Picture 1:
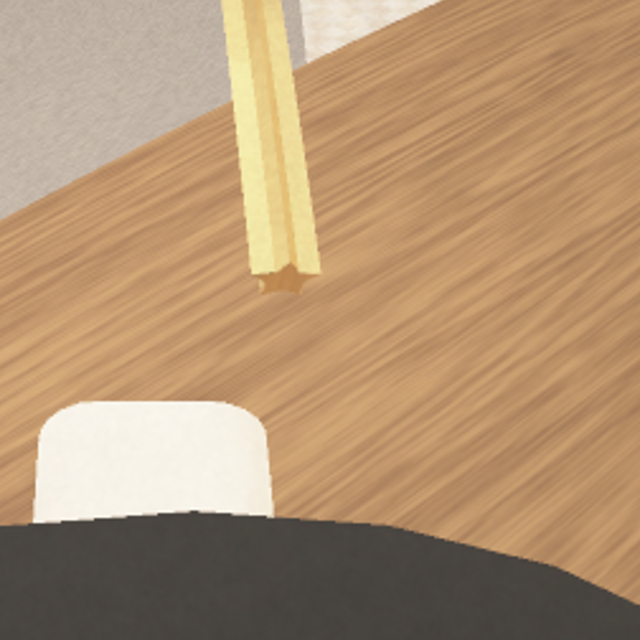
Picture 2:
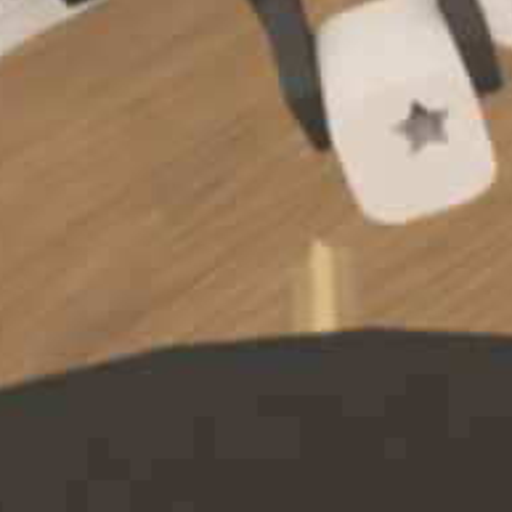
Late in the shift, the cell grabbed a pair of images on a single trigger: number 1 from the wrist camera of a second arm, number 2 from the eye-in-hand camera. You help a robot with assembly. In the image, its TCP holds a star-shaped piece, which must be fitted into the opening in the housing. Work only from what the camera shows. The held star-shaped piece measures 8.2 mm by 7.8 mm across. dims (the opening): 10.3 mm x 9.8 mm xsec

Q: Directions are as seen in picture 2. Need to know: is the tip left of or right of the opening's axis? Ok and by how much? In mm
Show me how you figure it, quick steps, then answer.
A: Tip at [324, 264], opening at [423, 127]
Gap along the axis ≈ 26.1 mm
Pushed straight in, it lands at [309, 161]
Its miss has a component of 118.5 px left
Scale that way ≈ 6.5 px/mm
Offset = 118.5 / 6.5 = 18.2 mm
Final answer: Left, 18.2 mm
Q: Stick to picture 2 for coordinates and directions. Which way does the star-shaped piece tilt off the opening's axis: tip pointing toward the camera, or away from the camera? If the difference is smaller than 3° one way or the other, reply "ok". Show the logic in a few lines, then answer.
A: If it were straight, the star-shaped piece would be seen about 38° from end-on
It's seen about 21° from end-on
Its rear end leans 38 - 21 = 17° toward the camera, so its tip points away from the camera
Final answer: Away
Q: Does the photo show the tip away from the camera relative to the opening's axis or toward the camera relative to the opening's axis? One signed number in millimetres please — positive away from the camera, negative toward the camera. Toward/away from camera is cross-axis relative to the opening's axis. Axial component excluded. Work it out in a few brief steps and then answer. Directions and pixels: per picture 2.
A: Picture 2: tip at [324, 264], opening at [423, 127]
Picture 1: tip at [285, 280], opening at [128, 460]
Let g be the gap along the axis, d the offset away from picture 2's camera, and s the offset to the right in picture 2
s ≈ -18.2 mm
In picture 2 it looks 13.9 mm out along the axis: 0.54 g + 0.84 d + 0.08 s = 13.9
In picture 1 it looks 21.0 mm out along the axis: 0.78 g - 0.62 d - 0.08 s = 21.0
Solving: g = 26.2 mm, d = 1.4 mm
Final answer: 1.4
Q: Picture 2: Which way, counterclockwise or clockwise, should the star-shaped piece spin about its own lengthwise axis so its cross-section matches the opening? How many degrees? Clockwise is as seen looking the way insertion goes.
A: 0°
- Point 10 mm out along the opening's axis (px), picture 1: [129, 387]
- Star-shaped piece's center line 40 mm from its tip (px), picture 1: [253, 29]
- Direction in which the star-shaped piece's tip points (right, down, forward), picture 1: [0.04, 0.92, -0.39]
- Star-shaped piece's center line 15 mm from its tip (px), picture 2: [327, 307]
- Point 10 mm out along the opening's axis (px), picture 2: [434, 162]
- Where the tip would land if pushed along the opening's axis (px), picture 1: [308, 454]
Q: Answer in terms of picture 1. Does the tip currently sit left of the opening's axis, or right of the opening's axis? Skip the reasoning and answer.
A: Right
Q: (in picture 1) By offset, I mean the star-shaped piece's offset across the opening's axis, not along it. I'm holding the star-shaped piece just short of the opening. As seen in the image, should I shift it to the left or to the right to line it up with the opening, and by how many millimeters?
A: To the left, 18.3 mm
